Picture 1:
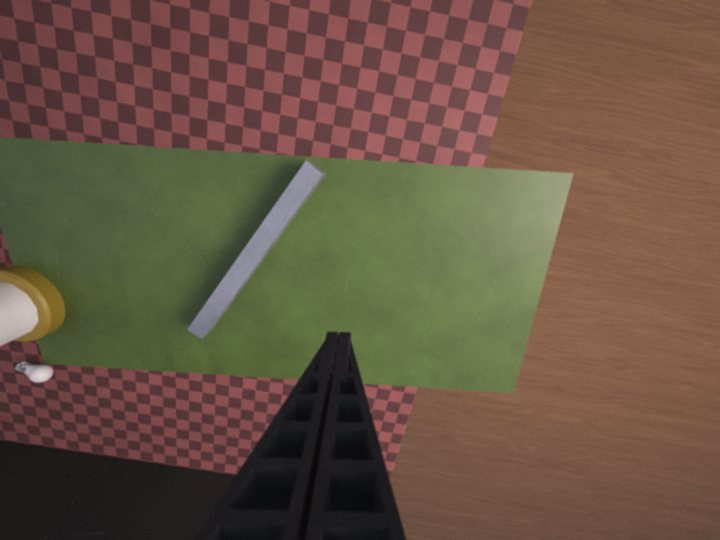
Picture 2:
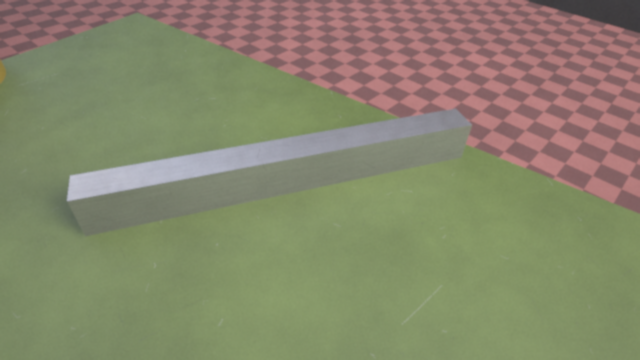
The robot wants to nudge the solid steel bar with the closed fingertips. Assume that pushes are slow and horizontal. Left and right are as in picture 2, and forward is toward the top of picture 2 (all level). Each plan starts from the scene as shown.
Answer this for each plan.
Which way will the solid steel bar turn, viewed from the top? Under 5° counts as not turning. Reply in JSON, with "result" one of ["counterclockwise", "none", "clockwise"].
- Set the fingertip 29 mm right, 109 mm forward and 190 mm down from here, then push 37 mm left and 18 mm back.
{"result": "none"}
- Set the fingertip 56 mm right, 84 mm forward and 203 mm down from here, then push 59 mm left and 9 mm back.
{"result": "none"}
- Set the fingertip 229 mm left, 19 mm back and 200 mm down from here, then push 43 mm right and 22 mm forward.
{"result": "none"}
